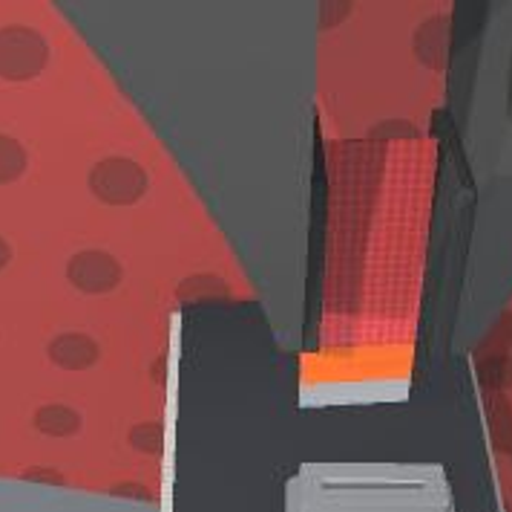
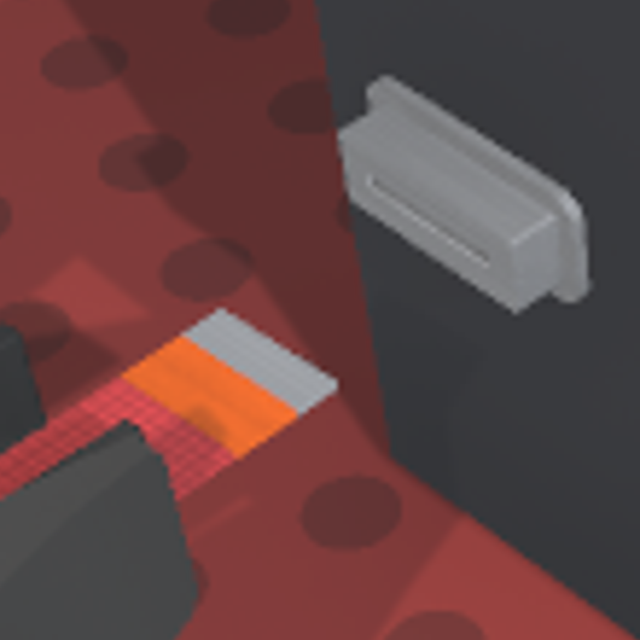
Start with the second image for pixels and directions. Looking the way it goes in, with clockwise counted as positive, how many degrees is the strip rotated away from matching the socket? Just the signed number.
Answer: -4.5
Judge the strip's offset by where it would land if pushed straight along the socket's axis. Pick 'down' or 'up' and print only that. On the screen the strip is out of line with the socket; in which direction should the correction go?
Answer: up
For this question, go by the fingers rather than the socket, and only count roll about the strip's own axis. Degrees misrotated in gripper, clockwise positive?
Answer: -4.5°
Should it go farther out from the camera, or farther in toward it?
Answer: Farther out from the camera, 4.6 mm.
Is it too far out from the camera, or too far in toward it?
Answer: Too far in toward the camera, 4.6 mm.
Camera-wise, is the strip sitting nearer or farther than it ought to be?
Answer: nearer
